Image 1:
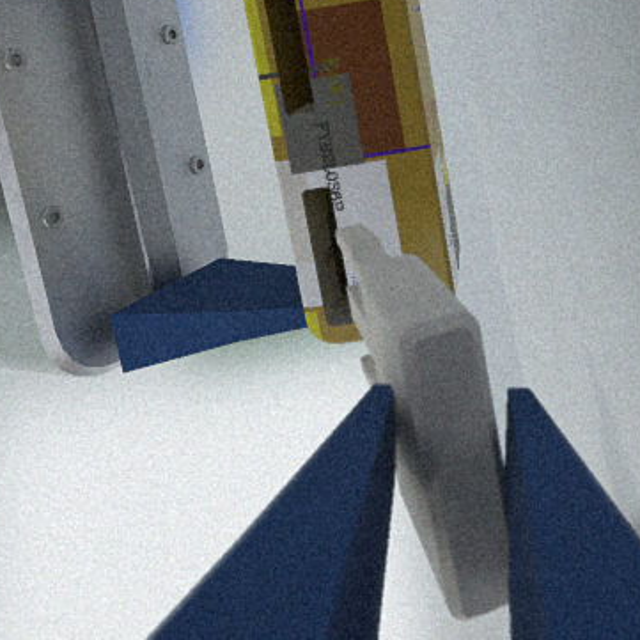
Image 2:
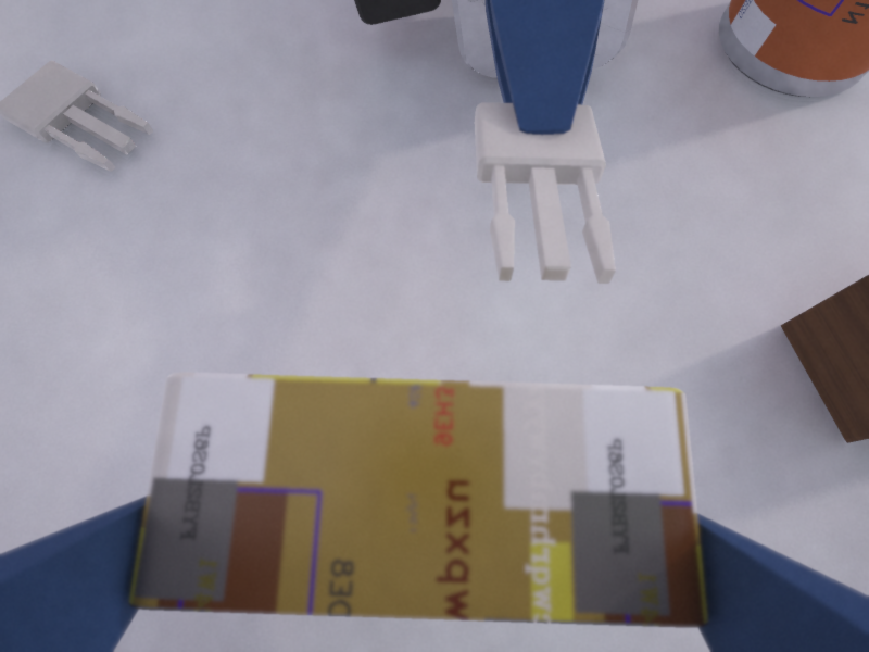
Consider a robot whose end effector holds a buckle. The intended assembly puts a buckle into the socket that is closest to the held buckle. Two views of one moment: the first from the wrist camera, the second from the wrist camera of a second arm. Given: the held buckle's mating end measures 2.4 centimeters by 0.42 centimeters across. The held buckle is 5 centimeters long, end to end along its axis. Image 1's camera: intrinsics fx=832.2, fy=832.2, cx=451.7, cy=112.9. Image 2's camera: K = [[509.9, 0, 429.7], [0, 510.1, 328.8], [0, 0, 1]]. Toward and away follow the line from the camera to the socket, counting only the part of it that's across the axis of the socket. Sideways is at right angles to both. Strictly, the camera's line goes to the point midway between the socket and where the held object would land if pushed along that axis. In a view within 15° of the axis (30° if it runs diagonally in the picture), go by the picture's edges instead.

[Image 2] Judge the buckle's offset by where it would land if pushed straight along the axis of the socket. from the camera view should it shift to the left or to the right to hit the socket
to the right

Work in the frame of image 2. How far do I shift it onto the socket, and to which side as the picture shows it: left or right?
2.9 mm to the right

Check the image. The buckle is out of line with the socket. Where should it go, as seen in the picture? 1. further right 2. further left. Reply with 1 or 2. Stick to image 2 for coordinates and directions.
1

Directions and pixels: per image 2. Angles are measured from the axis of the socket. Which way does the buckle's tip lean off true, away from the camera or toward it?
Toward

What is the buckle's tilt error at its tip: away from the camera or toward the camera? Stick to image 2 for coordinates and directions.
The tip is off by 17.3° toward the camera.

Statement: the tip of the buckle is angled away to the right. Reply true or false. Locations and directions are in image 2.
true

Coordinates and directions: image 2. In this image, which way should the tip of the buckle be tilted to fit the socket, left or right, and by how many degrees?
Left, 5.3 degrees

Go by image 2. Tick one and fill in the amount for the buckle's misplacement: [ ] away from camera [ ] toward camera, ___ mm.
Away from camera, 8.9 mm

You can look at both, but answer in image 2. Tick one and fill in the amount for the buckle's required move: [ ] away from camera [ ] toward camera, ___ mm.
Toward camera, 8.9 mm

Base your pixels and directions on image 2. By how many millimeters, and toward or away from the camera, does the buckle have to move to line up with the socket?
8.9 mm toward the camera.
